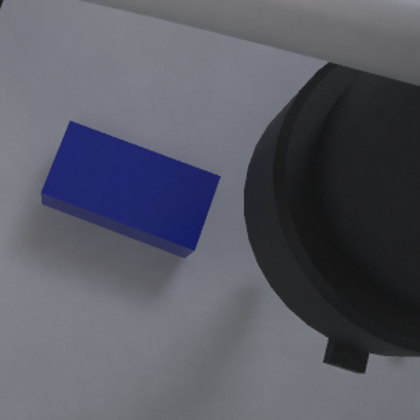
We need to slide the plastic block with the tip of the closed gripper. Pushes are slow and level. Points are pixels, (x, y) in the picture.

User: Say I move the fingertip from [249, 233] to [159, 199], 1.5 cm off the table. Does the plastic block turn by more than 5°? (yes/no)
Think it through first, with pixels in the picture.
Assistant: In the picture, it goes mostly left.
The center of mass is at [128, 190].
The push's line passes through the center of mass.
Pushing left, through the center of mass, slides it with almost no turn.
Answer: no
